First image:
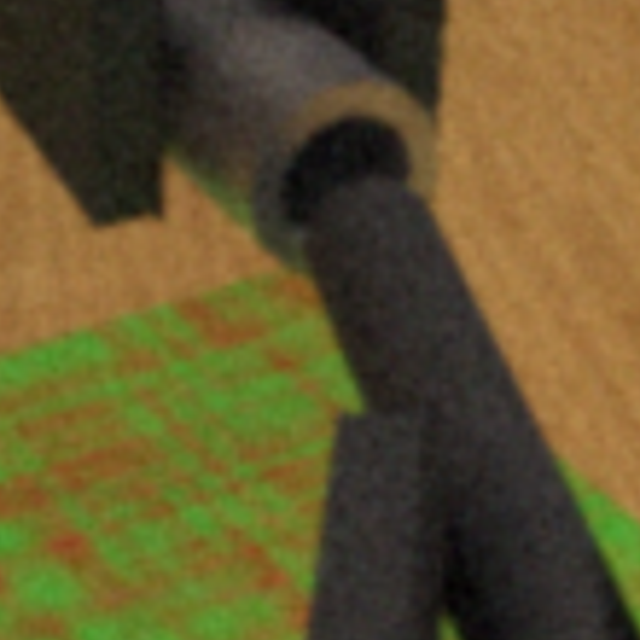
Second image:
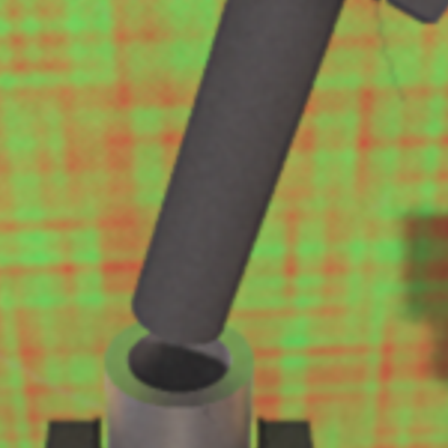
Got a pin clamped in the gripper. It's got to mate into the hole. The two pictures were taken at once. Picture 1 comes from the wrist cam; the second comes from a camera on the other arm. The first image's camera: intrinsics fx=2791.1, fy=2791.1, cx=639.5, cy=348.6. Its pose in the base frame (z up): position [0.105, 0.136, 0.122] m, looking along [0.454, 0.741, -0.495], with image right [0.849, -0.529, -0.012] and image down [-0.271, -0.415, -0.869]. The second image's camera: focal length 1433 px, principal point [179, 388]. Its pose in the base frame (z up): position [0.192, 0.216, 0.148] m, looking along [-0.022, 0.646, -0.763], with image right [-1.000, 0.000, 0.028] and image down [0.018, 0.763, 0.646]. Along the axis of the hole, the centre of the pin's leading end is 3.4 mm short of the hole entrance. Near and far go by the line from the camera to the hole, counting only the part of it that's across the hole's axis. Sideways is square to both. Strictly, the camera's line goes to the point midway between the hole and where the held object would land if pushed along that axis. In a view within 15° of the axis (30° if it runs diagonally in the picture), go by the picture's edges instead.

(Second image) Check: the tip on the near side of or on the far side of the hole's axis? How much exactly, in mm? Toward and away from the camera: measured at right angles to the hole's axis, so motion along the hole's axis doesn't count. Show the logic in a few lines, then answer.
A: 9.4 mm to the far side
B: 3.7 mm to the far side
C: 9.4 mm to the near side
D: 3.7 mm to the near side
The second image: tip at [177, 314], hole at [179, 359]
The first image: tip at [370, 240], hole at [347, 182]
Let g be the gap along the axis, d the offset away from the second image's camera, and s the offset to the right in the second image
s ≈ -0.2 mm
In the second image it looks 5.0 mm out along the axis: 0.78 g + 0.62 d = 5.0
In the first image it looks 2.3 mm across the axis (down is positive): 0.67 d + 0.75 s = 2.3
Solving: g = 3.5 mm, d = 3.7 mm
Answer: B
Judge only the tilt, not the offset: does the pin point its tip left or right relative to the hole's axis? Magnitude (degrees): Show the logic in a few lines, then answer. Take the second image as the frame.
Tip at [177, 314]
30 mm back along its center line: [259, 76]
If it were straight, that would be at [177, 67]
The difference has a component of 81.9 px right
At about 10.22 px/mm, that's 81.9 / 10.22 = 8.0 mm
Its tail end leans asin(8.0 / 30) = 15° that way, so its tip points left
Answer: 15 degrees left
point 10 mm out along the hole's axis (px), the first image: [406, 232]
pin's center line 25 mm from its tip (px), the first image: [442, 400]
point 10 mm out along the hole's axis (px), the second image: [179, 285]
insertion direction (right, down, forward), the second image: [0.00, 0.77, 0.64]
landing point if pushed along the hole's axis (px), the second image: [177, 338]
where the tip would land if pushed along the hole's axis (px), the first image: [350, 223]
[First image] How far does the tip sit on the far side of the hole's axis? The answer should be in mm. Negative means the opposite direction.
2.9
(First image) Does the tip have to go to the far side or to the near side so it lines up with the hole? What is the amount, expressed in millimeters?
2.9 mm to the near side
